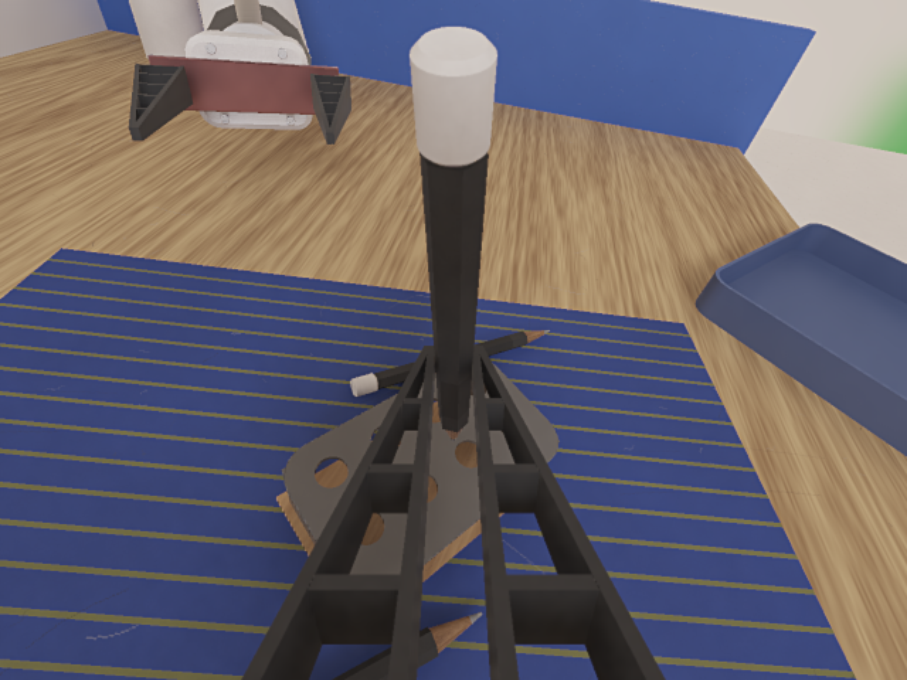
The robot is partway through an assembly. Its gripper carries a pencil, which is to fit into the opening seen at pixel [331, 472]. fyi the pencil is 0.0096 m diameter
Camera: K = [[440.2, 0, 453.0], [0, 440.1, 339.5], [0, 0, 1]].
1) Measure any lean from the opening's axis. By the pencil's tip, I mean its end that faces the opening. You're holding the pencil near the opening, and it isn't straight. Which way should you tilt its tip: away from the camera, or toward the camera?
toward
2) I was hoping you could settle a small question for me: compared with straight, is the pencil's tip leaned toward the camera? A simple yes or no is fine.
No
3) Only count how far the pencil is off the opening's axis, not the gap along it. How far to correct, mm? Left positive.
40 mm
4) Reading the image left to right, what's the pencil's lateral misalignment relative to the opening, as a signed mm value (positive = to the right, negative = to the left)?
+40 mm
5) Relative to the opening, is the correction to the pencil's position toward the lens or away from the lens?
Toward the lens
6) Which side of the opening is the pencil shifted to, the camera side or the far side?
The far side, 11 mm.
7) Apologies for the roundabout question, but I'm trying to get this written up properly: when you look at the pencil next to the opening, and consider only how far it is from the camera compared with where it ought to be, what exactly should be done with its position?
Move it closer to the camera
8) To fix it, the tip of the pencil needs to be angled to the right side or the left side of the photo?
It needs to be angled to the left side.
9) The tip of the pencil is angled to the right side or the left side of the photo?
It is angled to the right side.
